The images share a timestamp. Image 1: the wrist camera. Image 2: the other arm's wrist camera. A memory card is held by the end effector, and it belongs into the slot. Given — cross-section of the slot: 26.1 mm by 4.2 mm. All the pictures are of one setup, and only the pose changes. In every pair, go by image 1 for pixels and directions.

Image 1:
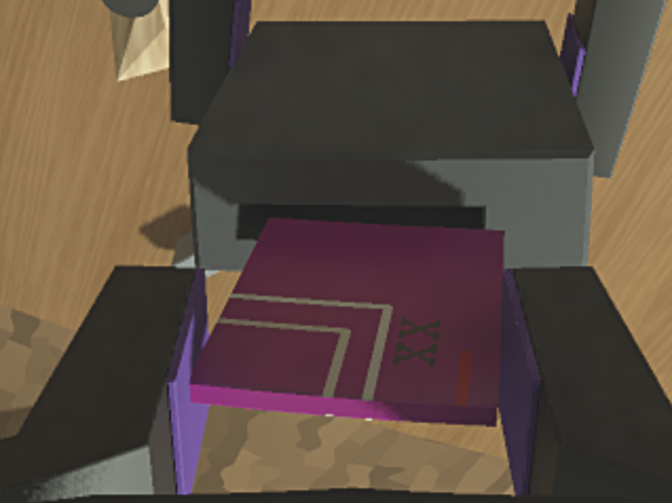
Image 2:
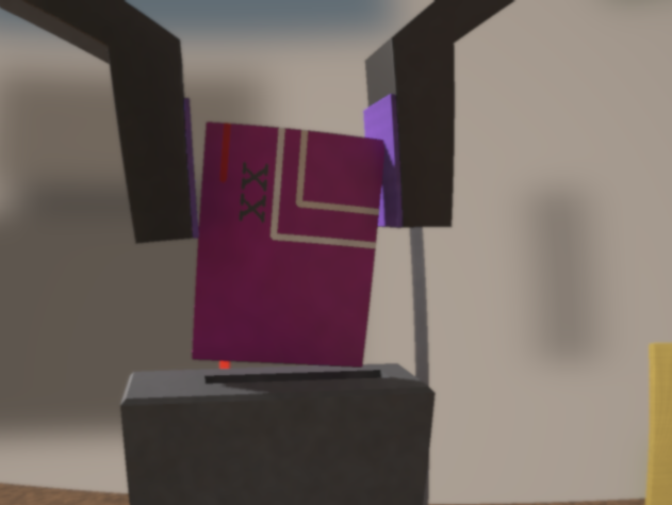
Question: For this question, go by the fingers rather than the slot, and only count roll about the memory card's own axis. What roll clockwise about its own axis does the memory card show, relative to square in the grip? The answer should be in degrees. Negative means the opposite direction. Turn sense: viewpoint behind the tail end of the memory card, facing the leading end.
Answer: 0
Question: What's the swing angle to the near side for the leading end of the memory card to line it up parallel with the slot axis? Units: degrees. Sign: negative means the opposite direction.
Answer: 0
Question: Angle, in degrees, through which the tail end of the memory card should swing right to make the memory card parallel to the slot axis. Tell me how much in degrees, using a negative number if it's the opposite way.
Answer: 4
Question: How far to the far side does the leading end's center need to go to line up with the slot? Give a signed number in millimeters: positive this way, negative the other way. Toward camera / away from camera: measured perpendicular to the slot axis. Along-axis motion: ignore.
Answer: 0
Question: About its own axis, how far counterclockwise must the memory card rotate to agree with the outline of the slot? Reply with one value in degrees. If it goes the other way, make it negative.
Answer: 1
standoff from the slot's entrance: 2 mm

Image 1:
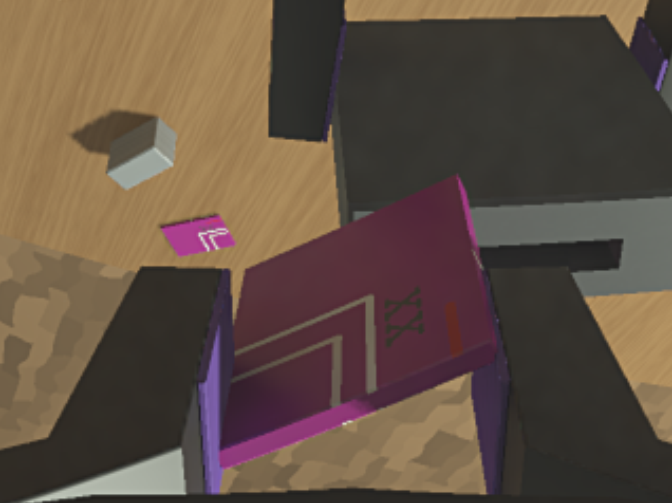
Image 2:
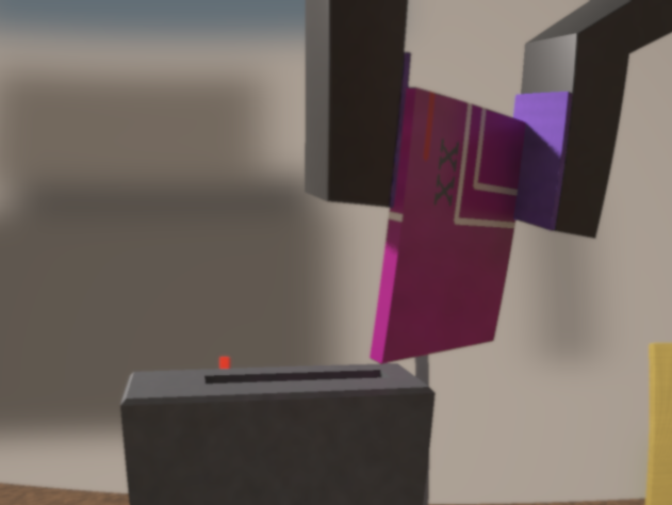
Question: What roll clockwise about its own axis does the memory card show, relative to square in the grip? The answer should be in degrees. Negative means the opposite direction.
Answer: -27
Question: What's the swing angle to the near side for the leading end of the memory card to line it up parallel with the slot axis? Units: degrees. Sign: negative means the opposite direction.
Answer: 8
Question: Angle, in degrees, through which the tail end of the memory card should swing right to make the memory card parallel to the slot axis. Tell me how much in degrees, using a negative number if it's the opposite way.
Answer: 2
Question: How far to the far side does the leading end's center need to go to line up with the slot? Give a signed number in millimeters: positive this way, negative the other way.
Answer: 12
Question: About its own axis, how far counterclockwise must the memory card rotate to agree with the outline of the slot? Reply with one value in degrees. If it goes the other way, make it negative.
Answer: -27
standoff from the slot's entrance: 5 mm

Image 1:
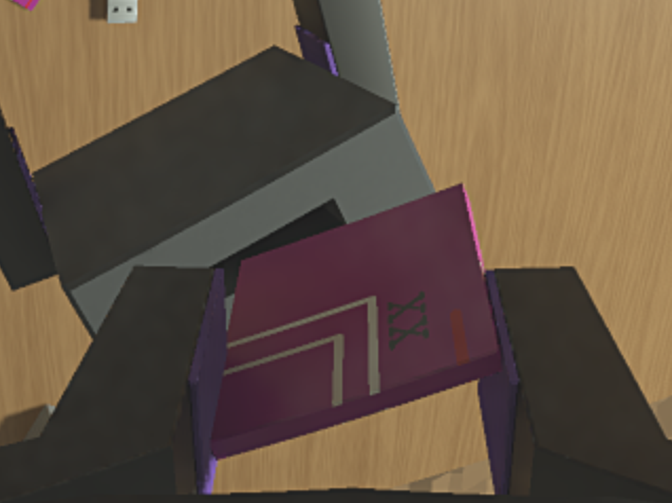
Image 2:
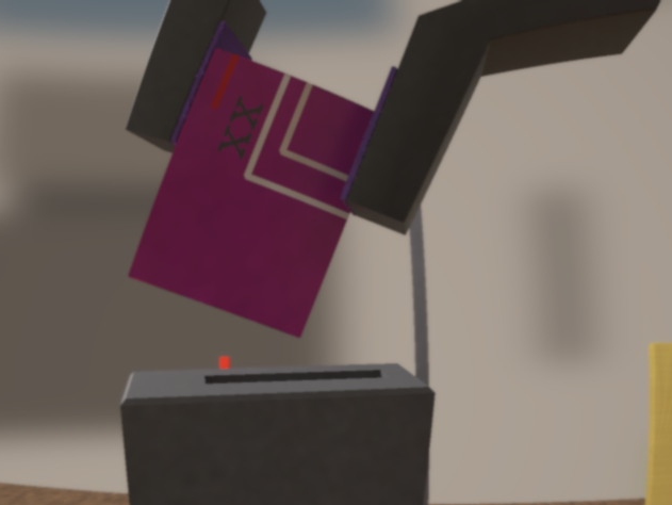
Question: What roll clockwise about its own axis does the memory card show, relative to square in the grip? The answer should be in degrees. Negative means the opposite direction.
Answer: -22
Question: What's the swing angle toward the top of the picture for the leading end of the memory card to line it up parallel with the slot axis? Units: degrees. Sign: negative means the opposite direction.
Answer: -9
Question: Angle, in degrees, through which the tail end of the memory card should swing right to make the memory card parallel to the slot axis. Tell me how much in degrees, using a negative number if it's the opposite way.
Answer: 19
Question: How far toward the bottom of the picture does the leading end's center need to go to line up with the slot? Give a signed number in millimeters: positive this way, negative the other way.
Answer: 7
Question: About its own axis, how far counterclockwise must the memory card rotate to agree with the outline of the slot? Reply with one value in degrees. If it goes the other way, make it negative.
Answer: 2
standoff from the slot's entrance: 10 mm
